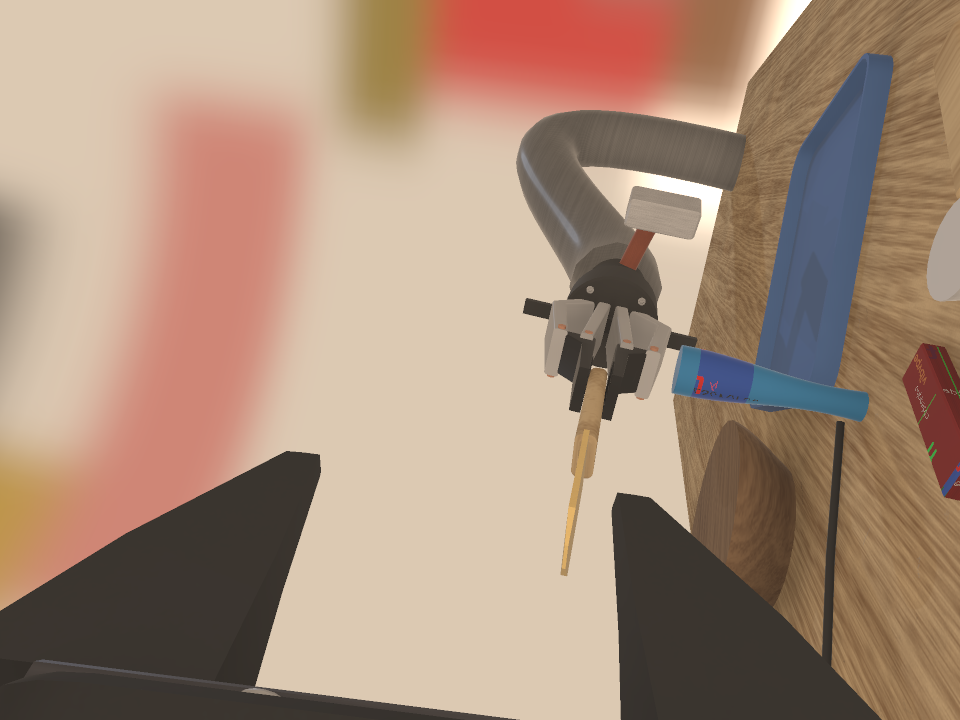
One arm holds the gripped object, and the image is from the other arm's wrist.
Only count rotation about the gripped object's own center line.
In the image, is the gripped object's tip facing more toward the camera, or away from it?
toward

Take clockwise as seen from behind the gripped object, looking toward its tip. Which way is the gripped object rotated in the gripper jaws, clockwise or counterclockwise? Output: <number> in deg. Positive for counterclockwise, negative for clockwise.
-6.7
